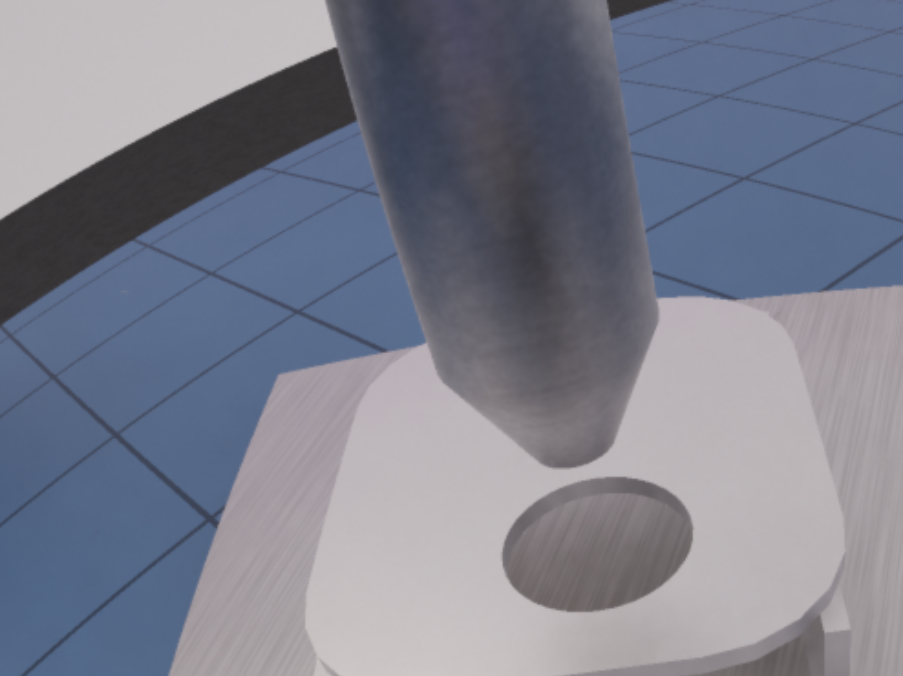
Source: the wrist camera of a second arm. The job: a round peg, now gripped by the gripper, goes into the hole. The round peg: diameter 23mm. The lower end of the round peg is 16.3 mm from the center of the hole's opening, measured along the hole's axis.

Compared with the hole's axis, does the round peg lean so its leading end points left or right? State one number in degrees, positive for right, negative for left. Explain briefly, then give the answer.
Leading end at (574,442)
30 mm back along its center line: (509,185)
If it were straight, that would be at (523,186)
The difference has a component of 14.3 px left
At about 11.03 px/mm, that's 14.3 / 11.03 = 1.3 mm
Its back end leans asin(1.3 / 30) = 2° that way, so its leading end points right
Final answer: 2

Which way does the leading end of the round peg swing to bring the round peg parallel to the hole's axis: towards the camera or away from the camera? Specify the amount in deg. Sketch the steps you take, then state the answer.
Leading end at (574,442)
30 mm back along its center line: (509,185)
If it were straight, that would be at (523,186)
The difference has a component of 4.6 px away from the camera
At about 3.85 px/mm, that's 4.6 / 3.85 = 1.2 mm
Its back end leans asin(1.2 / 30) = 2° that way, so its leading end points towards the camera
Final answer: Away, 2°

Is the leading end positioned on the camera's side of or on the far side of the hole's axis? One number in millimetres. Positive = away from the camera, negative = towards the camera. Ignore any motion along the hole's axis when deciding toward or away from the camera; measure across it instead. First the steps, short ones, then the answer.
Leading end at (574,442), hole at (596,539)
Gap along the axis ≈ 16.3 mm
Pushed straight in, it lands at (598,550)
Its miss has a component of 10.8 px towards the camera
Scale that way ≈ 5.64 px/mm
Offset = 10.8 / 5.64 = 1.9 mm
Final answer: -1.9
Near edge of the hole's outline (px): (612,608)
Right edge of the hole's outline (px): (690,518)
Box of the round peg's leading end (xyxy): [533, 418, 615, 468]
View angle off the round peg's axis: 56°
